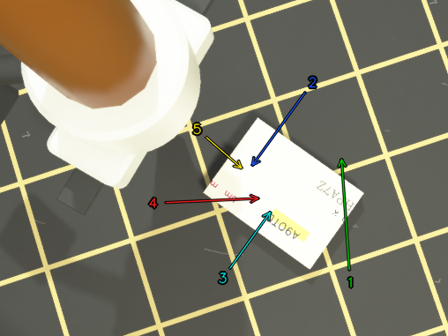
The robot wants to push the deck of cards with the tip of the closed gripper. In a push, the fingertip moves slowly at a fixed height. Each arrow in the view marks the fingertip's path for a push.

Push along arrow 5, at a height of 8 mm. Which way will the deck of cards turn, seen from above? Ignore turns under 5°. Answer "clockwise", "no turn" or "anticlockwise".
no turn
